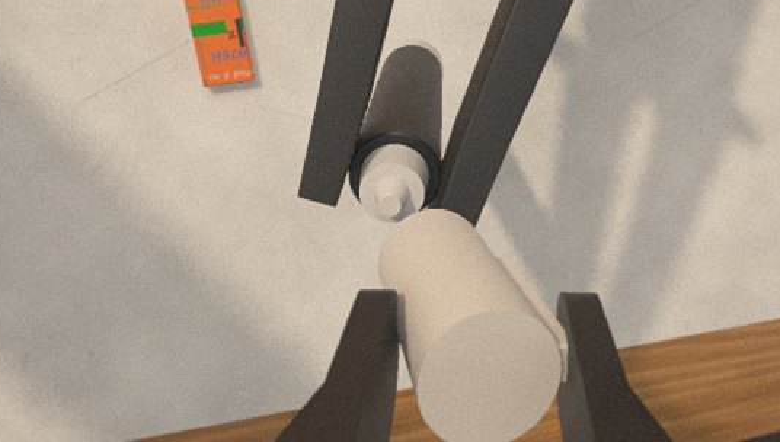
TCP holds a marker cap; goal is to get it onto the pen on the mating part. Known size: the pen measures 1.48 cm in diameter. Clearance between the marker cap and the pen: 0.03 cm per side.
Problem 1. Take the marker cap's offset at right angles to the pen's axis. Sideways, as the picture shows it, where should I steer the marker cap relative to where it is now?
Further left

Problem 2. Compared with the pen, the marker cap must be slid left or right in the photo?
Left

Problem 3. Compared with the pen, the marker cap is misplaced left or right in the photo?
Right

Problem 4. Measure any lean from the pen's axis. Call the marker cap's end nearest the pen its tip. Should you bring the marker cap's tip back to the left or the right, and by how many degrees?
The right, 12°

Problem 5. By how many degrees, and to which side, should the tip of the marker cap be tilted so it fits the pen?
12° to the right

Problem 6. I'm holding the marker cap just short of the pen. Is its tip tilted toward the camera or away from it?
Away from the camera.

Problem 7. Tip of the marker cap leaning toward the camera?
No

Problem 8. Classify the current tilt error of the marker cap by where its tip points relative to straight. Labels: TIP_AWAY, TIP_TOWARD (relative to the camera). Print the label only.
TIP_AWAY

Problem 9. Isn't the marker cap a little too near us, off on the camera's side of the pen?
No
